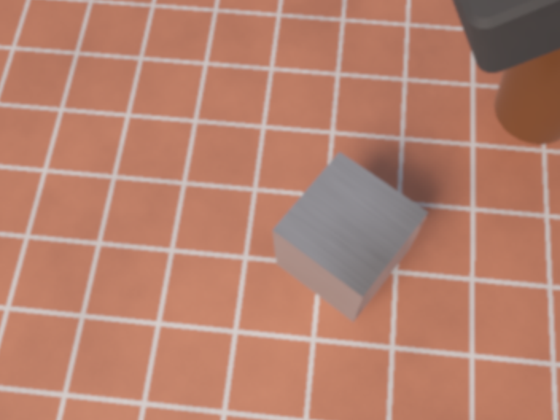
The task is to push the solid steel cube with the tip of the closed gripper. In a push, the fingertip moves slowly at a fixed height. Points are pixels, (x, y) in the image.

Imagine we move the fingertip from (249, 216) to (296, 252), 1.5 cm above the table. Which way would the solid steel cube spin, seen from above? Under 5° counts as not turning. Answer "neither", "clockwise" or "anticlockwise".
anticlockwise
